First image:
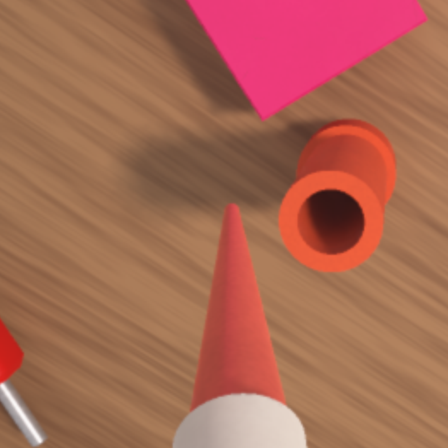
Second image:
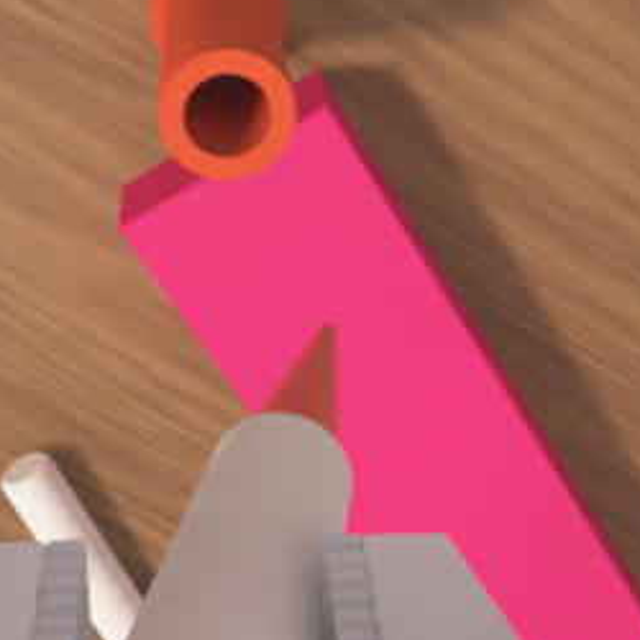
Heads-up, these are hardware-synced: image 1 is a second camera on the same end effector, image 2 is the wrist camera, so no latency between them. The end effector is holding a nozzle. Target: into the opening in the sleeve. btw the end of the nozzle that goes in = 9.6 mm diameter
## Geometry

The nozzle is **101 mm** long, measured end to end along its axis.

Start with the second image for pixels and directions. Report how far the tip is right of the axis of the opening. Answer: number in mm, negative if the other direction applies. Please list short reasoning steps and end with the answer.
Tip at (328, 330), opening at (227, 116)
Gap along the axis ≈ 41.6 mm
Pushed straight in, it lands at (300, 190)
Its miss has a component of 61.1 px right
Scale that way ≈ 7.16 px/mm
Offset = 61.1 / 7.16 = 8.5 mm
=> +8.5

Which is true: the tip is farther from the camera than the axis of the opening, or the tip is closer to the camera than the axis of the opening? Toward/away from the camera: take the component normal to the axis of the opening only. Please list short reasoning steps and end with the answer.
The second image: tip at (328, 330), opening at (227, 116)
The first image: tip at (231, 209), opening at (331, 222)
Let g be the gap along the axis, d the offset away from the second image's camera, and s the offset to the right in the second image
s ≈ 8.5 mm
In the second image it looks 25.4 mm out along the axis: 0.34 g + 0.94 d - 0.06 s = 25.4
In the first image it looks 2.5 mm out along the axis: 0.24 g - 0.87 d + 0.43 s = 2.5
Solving: g = 41.2 mm, d = 12.7 mm
=> farther

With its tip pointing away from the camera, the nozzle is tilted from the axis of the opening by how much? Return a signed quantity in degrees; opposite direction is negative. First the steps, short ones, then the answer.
If it were straight, the nozzle would be seen about 29° from end-on
It's seen about 15° from end-on
Its rear end leans 29 - 15 = 14° closer to the camera, so its tip points farther from the camera
=> +14

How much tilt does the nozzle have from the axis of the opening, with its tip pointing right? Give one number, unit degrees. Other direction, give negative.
+8
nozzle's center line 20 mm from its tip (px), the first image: (234, 285)
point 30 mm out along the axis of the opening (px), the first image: (316, 267)
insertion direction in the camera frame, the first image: [0.00, -0.23, 0.97]
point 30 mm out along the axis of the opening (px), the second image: (234, 201)
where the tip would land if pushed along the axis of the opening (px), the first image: (273, 159)

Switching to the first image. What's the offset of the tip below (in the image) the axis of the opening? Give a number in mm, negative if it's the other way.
-11.4

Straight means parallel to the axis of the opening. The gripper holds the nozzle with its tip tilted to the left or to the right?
The tip is tilted to the left.

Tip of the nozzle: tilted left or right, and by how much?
Left by 10°
